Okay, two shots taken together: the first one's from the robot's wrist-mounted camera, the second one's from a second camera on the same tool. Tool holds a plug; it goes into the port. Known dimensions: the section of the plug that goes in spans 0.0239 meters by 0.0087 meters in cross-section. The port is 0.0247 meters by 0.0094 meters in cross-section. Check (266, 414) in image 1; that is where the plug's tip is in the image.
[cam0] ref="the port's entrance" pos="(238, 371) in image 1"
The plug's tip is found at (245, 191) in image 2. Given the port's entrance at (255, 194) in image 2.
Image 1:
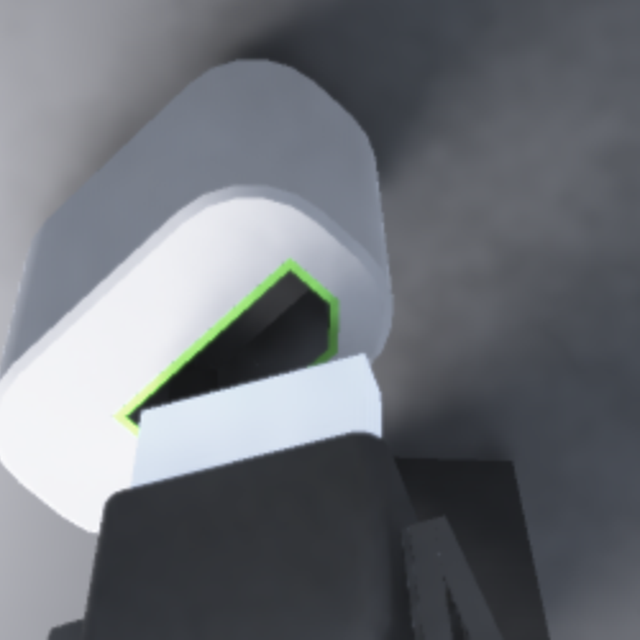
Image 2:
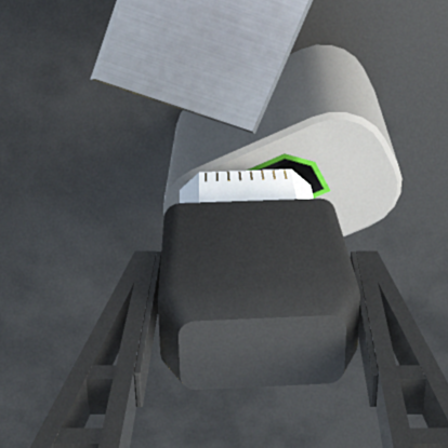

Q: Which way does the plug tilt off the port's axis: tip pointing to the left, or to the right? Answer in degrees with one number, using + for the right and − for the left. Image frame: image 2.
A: -3
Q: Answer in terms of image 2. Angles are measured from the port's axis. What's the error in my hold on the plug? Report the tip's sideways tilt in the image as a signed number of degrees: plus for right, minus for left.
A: -3°
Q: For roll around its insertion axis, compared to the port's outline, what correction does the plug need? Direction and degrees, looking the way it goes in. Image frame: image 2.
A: Counterclockwise 26°
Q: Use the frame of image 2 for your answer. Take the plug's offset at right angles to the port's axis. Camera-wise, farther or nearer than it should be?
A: Nearer
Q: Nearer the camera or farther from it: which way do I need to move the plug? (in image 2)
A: Farther from it.
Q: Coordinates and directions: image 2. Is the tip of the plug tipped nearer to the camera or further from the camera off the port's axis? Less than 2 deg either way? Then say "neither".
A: Further
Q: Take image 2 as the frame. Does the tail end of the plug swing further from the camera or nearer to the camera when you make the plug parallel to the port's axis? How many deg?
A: Further, 3 deg
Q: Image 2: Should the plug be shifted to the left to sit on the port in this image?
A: No
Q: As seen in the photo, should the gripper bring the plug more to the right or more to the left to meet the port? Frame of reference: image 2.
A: It should bring it more to the right.
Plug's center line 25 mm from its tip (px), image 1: (256, 585)
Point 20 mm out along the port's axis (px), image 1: (235, 486)
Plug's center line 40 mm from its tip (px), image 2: (260, 330)
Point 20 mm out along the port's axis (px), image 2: (255, 259)
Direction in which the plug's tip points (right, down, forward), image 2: [-0.07, -0.34, 0.94]
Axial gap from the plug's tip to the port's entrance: 4.0 mm
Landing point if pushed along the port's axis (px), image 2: (245, 179)
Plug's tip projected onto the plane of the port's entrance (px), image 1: (266, 393)
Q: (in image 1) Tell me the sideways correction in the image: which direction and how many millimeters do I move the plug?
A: Left, 2.9 mm
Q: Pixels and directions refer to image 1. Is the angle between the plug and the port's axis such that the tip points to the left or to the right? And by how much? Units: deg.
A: Right, 2 deg
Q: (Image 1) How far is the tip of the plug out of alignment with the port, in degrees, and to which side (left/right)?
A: 2 degrees, right
